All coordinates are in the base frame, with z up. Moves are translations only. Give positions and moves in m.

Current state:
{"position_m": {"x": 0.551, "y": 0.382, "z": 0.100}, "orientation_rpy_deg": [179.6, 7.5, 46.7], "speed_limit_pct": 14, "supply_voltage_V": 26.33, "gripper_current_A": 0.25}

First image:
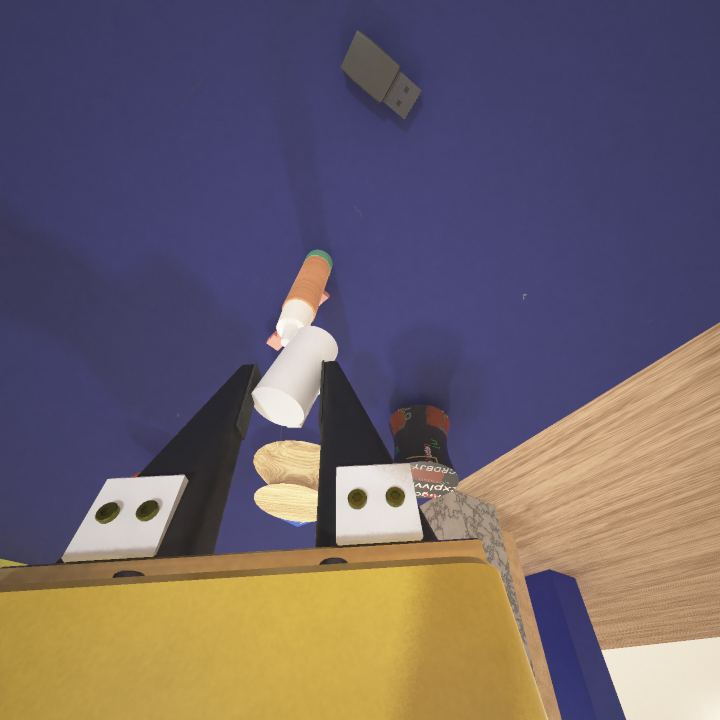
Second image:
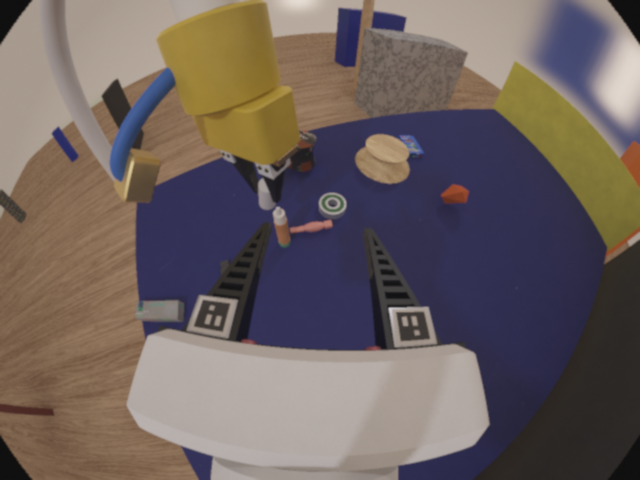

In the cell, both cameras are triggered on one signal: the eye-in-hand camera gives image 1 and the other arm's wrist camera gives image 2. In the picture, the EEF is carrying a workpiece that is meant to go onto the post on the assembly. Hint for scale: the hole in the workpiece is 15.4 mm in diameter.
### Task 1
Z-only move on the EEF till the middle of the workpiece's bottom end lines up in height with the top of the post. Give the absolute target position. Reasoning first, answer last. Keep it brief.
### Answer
Now at {"x": 0.551, "y": 0.382, "z": 0.100}
Move by {"x": 0.000, "y": 0.000, "z": -0.003}
x: 0.551 + 0.000 = 0.551
y: 0.382 + 0.000 = 0.382
z: 0.100 - 0.003 = 0.097
So: {"x": 0.551, "y": 0.382, "z": 0.097}
